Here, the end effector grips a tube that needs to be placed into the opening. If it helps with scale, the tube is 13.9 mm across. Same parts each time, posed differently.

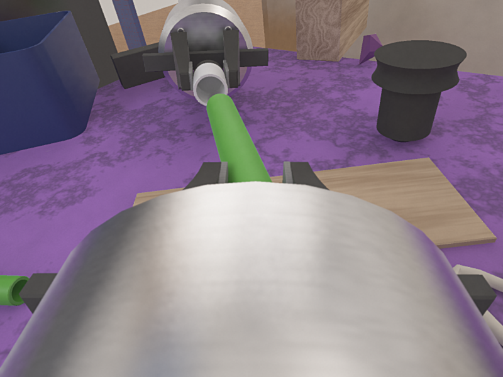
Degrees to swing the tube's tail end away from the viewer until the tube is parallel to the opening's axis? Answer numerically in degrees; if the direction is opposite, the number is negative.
3
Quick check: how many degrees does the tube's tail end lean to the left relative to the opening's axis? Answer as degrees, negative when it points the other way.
-4
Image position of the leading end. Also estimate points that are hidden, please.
(220, 107)
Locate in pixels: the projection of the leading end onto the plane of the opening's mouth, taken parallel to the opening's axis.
(215, 76)

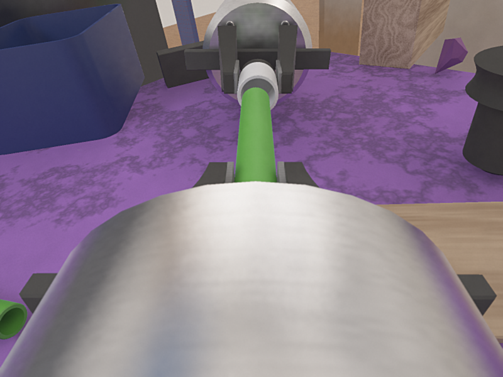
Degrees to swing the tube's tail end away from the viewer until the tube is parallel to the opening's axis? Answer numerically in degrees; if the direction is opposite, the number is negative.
0
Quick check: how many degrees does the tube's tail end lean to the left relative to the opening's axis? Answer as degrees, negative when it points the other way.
0
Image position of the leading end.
(255, 101)
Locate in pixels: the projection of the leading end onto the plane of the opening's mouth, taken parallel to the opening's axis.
(255, 95)

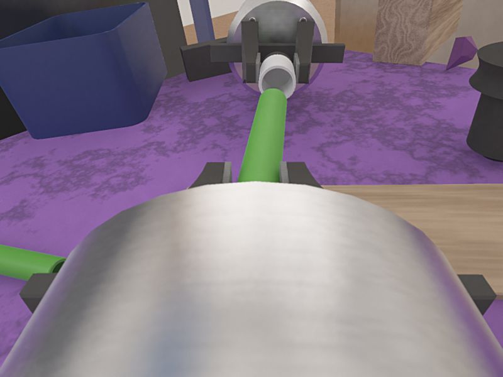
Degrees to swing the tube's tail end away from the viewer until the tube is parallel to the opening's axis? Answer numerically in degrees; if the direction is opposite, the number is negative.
0
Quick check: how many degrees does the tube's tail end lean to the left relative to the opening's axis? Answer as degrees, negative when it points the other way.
4
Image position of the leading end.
(272, 102)
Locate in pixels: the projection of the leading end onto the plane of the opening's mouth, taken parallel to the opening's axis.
(272, 82)

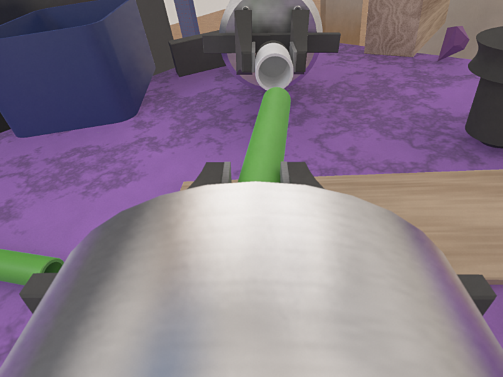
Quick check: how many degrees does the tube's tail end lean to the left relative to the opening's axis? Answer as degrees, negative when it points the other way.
7
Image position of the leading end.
(276, 100)
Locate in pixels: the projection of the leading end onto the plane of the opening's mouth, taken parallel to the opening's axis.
(274, 82)

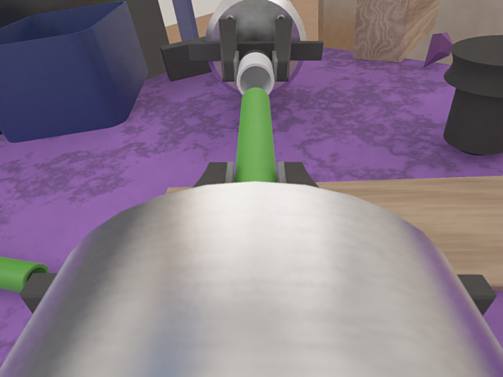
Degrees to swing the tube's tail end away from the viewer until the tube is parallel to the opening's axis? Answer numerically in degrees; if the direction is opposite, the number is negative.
0
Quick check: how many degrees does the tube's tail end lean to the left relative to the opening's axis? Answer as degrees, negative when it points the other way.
0
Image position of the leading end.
(255, 101)
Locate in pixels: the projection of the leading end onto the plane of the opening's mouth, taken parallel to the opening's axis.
(255, 82)
